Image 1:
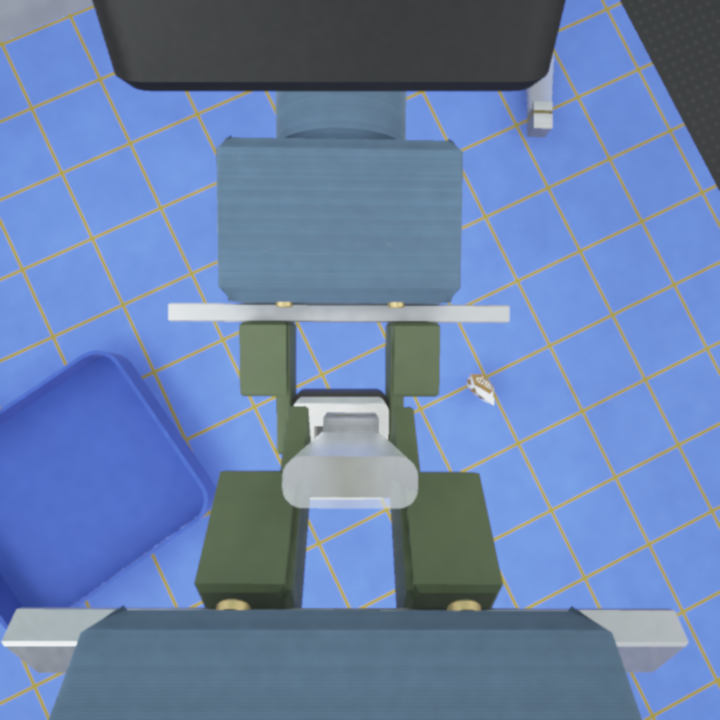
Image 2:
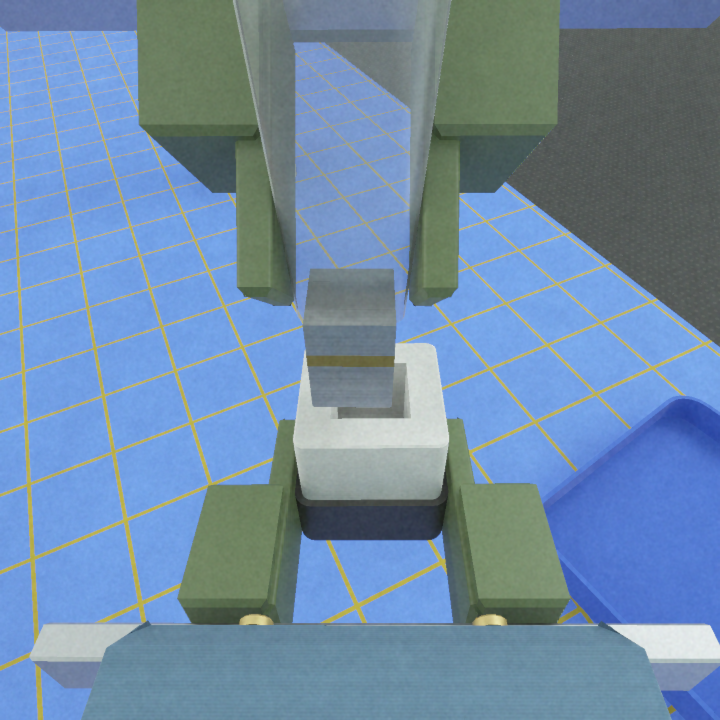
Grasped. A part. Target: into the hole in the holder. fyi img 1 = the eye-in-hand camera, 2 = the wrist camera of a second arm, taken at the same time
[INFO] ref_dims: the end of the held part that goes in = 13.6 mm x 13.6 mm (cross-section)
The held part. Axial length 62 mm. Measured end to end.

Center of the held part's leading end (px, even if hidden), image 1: (350, 436)
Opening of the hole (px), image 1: (339, 451)
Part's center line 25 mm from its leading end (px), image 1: (350, 449)
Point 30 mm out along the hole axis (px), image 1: (338, 479)
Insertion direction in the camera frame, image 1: [-0.03, -0.04, 1.00]
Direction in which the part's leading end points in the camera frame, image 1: [-0.02, 0.03, 1.00]
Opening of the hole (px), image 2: (370, 389)
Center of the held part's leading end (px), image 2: (353, 378)
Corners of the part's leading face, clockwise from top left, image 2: (319, 353), (387, 353), (389, 407), (314, 406)
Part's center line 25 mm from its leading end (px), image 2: (349, 267)
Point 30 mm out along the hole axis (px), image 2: (369, 262)
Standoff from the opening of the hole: 10 mm
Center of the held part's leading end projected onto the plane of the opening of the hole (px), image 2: (354, 413)
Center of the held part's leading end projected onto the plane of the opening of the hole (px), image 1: (350, 430)
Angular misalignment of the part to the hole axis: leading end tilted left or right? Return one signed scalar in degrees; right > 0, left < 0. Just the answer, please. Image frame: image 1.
1
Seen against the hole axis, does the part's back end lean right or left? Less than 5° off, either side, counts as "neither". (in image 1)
neither
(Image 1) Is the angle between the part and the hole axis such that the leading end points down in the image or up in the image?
Down
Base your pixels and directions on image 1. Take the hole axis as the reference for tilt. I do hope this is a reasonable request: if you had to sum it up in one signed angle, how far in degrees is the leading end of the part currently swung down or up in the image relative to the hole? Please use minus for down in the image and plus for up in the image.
-4°
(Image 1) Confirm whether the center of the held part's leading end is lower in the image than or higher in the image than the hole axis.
Higher
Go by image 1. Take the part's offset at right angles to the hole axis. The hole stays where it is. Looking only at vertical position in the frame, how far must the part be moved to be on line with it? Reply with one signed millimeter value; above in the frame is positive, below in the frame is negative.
-6 mm
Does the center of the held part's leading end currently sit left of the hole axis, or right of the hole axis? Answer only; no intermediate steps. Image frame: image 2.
Left
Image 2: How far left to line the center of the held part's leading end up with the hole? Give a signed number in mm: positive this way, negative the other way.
-3
